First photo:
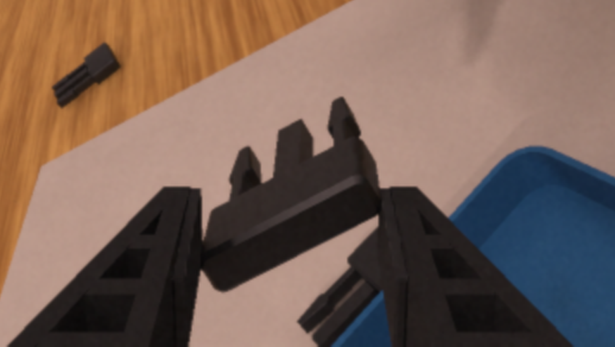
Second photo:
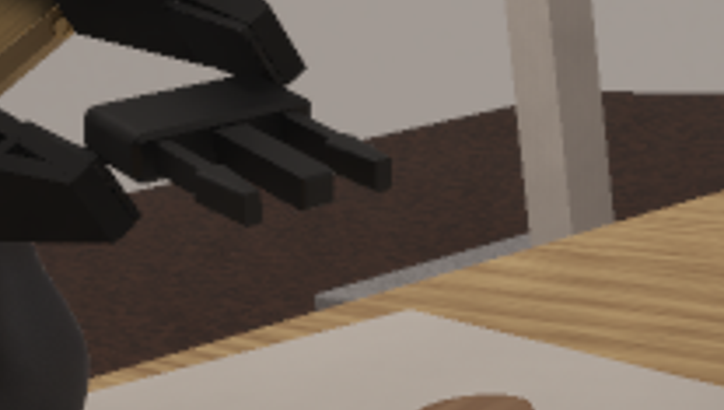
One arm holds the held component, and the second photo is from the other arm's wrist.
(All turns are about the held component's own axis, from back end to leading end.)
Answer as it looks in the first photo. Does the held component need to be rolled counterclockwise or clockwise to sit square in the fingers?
clockwise
